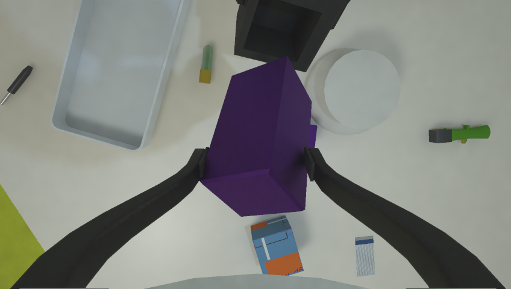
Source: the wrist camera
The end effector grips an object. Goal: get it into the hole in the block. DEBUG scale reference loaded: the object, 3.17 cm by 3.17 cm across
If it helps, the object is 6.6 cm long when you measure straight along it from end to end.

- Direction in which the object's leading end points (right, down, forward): [0.16, -0.78, 0.60]

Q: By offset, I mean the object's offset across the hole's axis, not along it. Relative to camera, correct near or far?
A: Near
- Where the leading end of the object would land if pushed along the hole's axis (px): (271, 51)
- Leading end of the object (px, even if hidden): (272, 87)
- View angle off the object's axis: 42°
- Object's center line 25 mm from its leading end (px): (266, 122)
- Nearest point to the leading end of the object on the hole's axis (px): (283, 68)

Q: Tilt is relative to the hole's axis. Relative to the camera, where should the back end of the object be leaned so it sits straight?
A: Away from the camera

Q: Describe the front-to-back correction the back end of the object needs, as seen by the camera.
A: Leaning away from the camera
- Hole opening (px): (280, 31)

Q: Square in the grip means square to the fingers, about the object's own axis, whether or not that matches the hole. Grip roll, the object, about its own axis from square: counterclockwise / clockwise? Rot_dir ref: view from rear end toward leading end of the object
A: Counterclockwise

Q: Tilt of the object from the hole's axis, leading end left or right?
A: Right

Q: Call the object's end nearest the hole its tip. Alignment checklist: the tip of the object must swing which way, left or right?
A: left
